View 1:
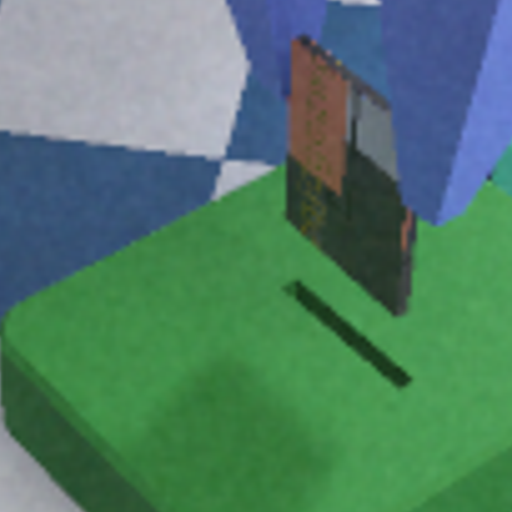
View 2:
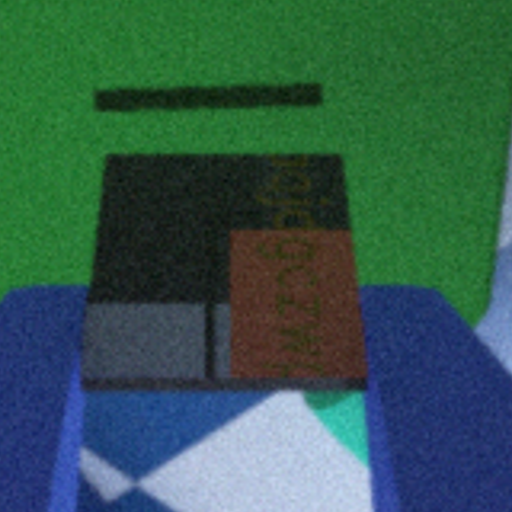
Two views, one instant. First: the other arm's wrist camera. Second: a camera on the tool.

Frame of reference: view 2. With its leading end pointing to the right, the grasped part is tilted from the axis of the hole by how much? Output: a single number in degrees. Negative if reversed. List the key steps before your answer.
Leading end at [223, 161]
30 mm back along its center line: [223, 367]
If it were straight, that would be at [223, 367]
The difference has a component of 0.0 px to the left
At about 11.84 px/mm, that's 0.0 / 11.84 = 0.0 mm
Its rear end leans asin(0.0 / 30) = 0° that way
Answer: 0

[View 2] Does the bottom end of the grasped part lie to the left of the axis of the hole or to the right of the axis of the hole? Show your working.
Leading end at [223, 161], hole at [208, 97]
Gap along the axis ≈ 11.3 mm
Pushed straight in, it lands at [223, 100]
Its miss has a component of 15.7 px to the right
Scale that way ≈ 9.25 px/mm
Offset = 15.7 / 9.25 = 1.7 mm
Answer: right

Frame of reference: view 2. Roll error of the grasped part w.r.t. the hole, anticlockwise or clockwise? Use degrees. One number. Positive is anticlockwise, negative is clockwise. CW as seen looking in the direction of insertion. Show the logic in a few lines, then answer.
Across its leading end, its midline runs from [105, 161] to [342, 161]
Matched to the hole, that would run from [106, 164] to [342, 158]
So it's rolled about 2° clockwise
Answer: -2

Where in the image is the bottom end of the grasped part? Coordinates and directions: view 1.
[345, 265]

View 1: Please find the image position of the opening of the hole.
[346, 332]

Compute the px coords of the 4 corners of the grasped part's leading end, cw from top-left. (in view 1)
[284, 220], [296, 214], [408, 313], [396, 320]

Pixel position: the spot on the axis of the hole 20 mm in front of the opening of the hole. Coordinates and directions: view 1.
[354, 226]

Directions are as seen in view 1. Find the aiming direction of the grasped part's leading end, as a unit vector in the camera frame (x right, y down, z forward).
[-0.02, 0.77, 0.64]

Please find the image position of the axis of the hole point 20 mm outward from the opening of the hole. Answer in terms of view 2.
[206, 210]

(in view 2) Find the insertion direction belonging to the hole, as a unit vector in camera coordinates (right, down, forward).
[0.00, -0.64, 0.77]

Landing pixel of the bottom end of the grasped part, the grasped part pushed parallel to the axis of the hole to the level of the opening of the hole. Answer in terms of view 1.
[341, 324]
